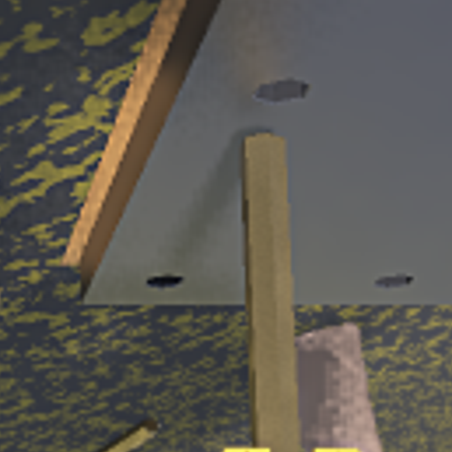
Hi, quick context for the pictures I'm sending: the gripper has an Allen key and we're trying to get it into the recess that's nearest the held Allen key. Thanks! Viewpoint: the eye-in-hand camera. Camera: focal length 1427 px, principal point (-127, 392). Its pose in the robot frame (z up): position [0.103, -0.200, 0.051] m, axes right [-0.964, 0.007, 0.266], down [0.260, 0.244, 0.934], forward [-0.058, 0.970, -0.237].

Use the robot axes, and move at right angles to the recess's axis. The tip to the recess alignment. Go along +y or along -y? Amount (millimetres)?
-y, 5.4 mm
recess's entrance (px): (281, 92)
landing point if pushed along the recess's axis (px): (260, 119)
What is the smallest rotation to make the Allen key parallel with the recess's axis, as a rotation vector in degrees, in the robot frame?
[0, -1, 0]
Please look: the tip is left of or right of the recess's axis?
left
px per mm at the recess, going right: 12.5
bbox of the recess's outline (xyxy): [255, 80, 308, 103]
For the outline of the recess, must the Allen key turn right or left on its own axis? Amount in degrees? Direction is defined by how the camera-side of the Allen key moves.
Unclear from this view: somewhere between 8° left and 27° right. A closer look or another angle would help.
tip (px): (262, 140)
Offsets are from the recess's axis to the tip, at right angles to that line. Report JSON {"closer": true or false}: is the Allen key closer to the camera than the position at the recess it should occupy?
{"closer": false}
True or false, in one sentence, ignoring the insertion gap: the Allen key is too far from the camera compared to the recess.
True, it is too far from the camera.
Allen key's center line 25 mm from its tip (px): (274, 420)
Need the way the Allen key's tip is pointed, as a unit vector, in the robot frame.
[-0.29, 0.00, -0.96]
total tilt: 1°
